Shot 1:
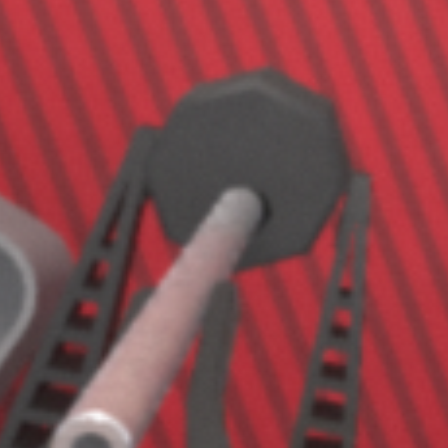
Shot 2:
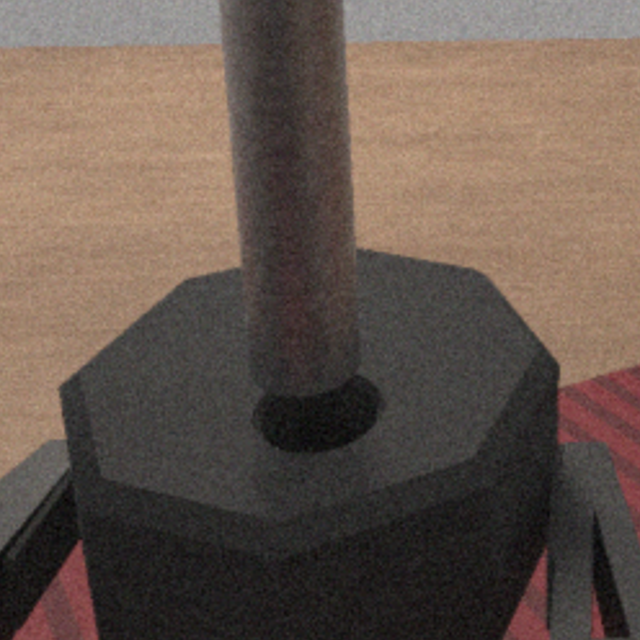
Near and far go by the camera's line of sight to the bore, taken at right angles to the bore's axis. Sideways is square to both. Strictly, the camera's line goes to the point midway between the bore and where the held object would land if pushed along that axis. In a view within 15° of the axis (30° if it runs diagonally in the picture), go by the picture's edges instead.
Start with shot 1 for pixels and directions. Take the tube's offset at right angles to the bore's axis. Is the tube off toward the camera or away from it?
toward
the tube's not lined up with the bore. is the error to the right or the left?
to the left
